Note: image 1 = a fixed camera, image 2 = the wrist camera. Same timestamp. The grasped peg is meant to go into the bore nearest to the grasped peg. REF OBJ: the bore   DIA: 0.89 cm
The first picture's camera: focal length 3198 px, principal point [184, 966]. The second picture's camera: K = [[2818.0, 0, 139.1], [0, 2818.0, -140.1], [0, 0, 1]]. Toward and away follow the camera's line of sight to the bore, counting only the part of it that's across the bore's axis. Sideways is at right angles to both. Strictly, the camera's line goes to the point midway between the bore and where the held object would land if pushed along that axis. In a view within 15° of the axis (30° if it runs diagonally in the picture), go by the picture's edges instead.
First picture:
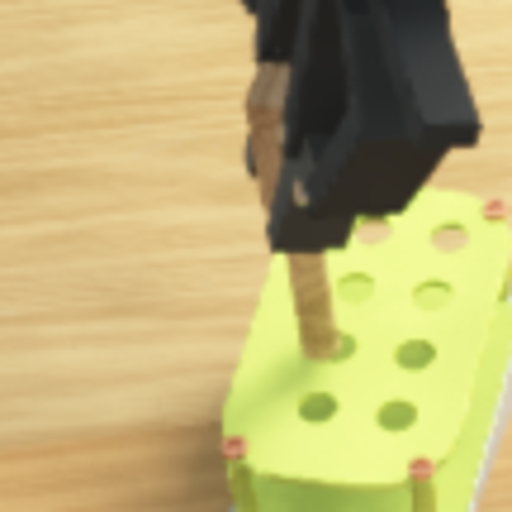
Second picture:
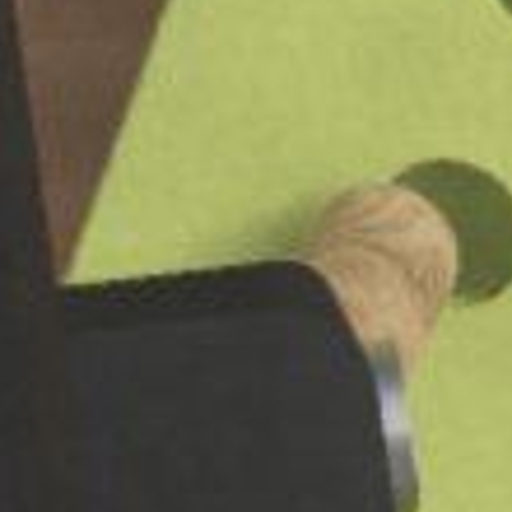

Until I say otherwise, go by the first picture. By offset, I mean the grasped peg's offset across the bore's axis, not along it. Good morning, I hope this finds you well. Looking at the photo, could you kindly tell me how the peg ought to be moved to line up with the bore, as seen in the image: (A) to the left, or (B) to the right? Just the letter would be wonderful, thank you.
B
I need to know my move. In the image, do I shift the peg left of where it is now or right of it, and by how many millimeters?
Right of it, 3.3 mm
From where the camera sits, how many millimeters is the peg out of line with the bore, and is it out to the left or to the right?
3.3 mm, to the left
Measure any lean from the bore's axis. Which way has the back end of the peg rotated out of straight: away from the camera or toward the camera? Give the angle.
Toward the camera, 4°
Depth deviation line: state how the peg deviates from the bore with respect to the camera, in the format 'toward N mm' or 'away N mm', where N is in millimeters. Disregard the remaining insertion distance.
toward 0.8 mm
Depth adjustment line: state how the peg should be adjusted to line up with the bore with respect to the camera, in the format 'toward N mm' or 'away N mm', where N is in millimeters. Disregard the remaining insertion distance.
away 0.8 mm
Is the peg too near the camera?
Yes
